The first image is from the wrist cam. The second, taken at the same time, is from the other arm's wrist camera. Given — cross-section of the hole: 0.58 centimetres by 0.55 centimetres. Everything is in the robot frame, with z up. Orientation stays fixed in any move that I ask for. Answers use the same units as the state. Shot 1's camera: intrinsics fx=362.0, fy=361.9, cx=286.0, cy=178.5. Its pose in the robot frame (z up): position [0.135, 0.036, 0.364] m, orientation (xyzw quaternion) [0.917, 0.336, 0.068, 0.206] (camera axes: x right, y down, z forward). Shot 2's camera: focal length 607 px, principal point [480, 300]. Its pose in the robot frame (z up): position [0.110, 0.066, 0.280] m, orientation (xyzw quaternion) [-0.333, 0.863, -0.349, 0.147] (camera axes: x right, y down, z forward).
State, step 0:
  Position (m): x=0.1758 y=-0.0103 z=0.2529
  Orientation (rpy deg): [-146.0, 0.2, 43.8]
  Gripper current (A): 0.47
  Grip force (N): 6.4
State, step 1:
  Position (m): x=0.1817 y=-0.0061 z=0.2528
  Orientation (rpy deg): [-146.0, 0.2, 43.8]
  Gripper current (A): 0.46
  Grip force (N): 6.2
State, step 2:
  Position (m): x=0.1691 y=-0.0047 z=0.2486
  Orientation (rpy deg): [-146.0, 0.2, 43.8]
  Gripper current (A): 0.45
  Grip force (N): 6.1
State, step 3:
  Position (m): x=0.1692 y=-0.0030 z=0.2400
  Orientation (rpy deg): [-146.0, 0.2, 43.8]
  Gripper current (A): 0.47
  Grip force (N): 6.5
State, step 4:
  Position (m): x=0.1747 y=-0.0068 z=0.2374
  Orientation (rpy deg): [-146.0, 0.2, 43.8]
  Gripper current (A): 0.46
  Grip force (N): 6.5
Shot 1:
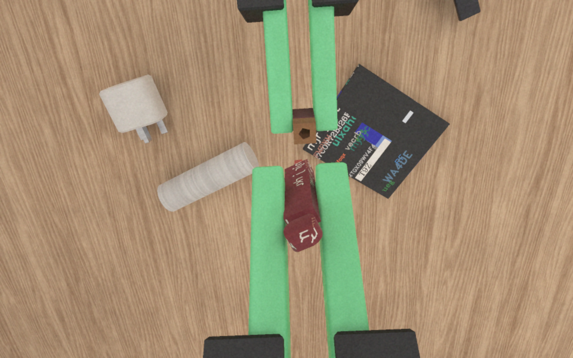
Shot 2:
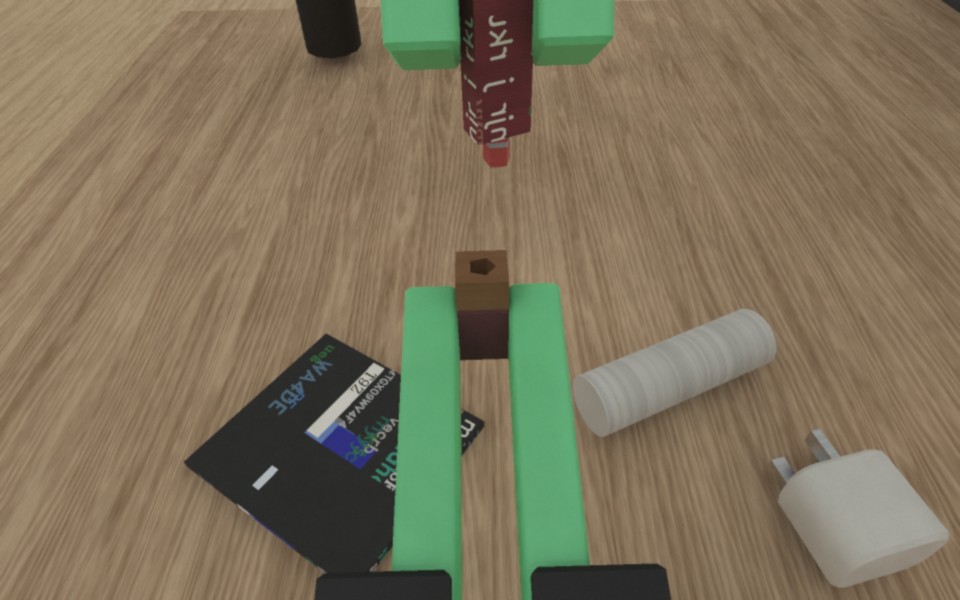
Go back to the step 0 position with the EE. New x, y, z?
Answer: x=0.1758 y=-0.0103 z=0.2529
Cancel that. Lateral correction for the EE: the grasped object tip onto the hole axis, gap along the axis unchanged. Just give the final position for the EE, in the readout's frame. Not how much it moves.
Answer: x=0.1733 y=0.0000 z=0.2378
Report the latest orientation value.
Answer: [-146.0, 0.2, 43.8]
